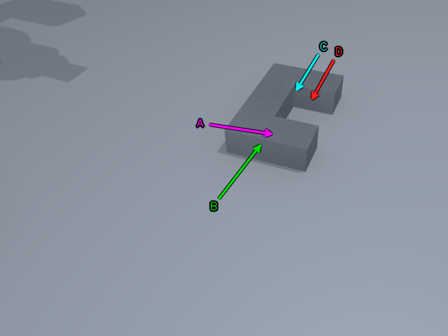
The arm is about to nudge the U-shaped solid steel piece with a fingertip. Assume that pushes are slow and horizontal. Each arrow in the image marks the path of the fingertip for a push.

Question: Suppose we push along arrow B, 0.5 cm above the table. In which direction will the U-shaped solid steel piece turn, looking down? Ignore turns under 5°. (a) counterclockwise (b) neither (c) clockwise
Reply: b
